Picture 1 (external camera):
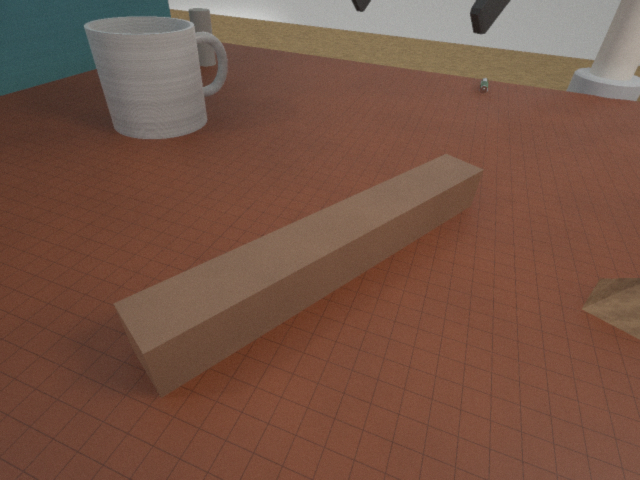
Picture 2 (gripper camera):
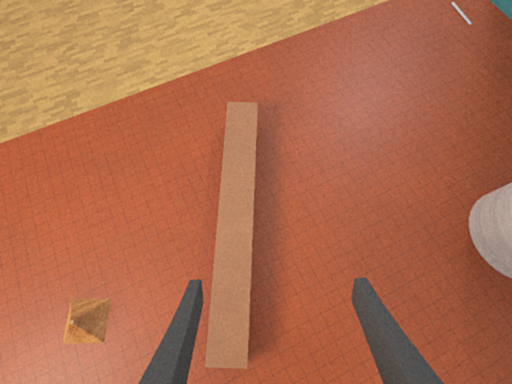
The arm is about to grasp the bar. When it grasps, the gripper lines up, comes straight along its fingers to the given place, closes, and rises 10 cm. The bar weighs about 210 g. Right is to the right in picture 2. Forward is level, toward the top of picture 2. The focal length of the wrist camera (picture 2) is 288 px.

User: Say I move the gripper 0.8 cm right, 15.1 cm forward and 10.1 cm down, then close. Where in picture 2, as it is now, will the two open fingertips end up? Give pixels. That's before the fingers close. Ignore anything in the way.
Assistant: (238, 138) and (312, 137)

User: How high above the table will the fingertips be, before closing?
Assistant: 2.1 cm

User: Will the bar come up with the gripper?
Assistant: No.

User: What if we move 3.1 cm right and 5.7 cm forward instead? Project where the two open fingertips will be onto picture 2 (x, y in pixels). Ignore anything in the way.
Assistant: (263, 185) and (395, 183)

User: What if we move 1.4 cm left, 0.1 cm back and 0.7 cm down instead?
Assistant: (177, 291) and (321, 290)

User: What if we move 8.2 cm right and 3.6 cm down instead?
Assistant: (344, 291) and (467, 290)

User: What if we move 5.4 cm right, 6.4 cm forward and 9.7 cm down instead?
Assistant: (286, 218) and (370, 217)
